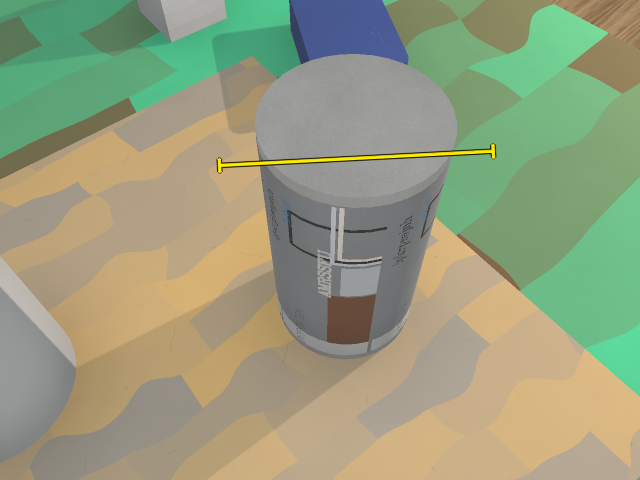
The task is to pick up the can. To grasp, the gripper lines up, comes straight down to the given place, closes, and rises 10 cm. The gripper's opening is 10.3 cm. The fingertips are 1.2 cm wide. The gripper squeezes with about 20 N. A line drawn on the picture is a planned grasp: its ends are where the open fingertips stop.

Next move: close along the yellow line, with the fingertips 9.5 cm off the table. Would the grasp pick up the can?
Yes.
